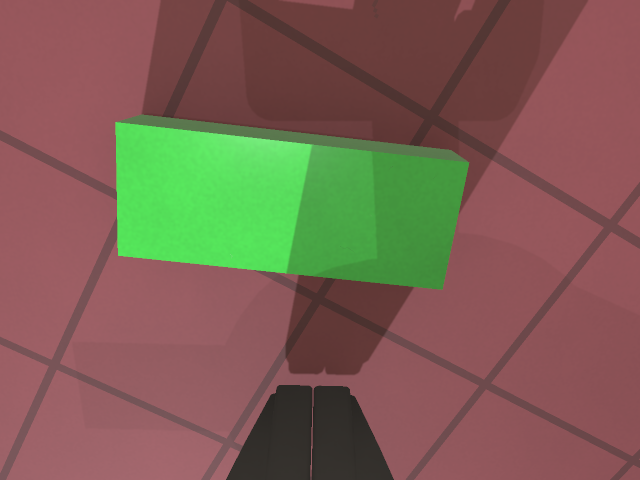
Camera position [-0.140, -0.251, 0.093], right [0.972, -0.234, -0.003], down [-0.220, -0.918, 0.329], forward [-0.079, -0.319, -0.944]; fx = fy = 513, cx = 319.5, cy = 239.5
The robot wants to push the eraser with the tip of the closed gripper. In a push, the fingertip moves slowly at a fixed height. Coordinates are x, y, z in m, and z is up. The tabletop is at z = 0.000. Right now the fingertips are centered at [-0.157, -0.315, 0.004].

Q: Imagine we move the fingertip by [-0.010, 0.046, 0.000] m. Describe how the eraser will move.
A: It slides, and turns clockwise by about 25° (seen from above).

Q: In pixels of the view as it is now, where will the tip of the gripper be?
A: [198, 199]
